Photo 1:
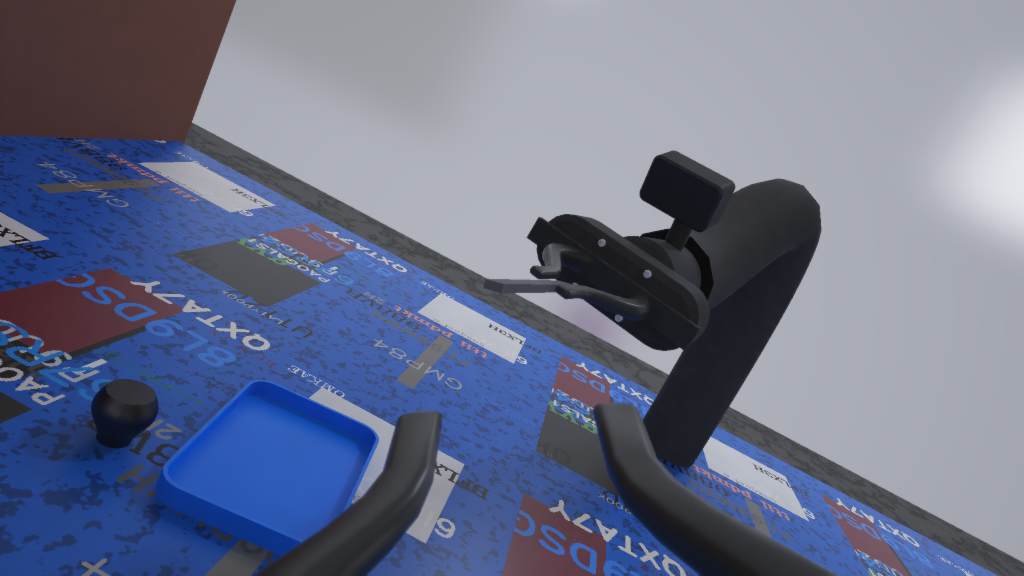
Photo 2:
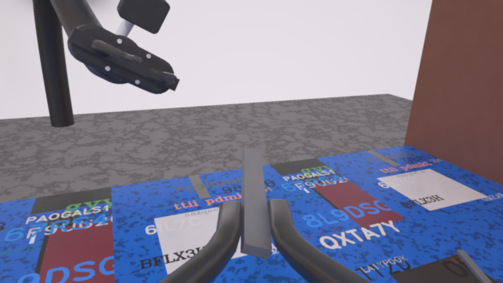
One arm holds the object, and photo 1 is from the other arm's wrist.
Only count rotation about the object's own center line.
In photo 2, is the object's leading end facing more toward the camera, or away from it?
away
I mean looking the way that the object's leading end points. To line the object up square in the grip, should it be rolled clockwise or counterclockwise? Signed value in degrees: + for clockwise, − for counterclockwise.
-20
